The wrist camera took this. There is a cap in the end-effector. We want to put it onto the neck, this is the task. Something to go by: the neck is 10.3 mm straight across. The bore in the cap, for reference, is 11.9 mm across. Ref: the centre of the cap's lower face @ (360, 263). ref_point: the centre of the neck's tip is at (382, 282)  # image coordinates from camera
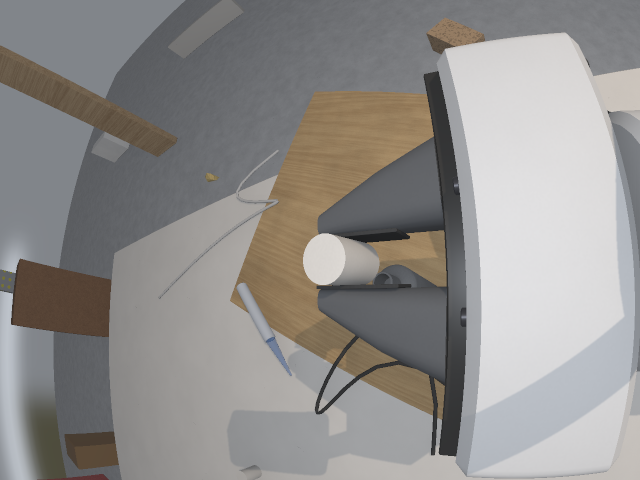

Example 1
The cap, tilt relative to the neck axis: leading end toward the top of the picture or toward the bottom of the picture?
Up
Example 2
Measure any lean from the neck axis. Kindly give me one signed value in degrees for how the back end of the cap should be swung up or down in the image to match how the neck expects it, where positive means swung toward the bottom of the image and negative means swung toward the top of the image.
-8°
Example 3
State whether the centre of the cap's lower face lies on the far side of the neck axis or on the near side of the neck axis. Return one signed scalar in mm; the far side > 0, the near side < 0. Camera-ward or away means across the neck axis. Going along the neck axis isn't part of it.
-5
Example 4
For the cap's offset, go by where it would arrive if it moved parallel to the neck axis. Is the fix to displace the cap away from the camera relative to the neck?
Yes
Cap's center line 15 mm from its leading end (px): (337, 260)
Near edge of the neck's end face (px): (391, 285)
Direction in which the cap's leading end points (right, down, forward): [0.59, 0.12, 0.80]
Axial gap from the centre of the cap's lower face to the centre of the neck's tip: 39 mm
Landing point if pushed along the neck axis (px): (393, 278)
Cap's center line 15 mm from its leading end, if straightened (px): (341, 255)
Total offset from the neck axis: 6 mm
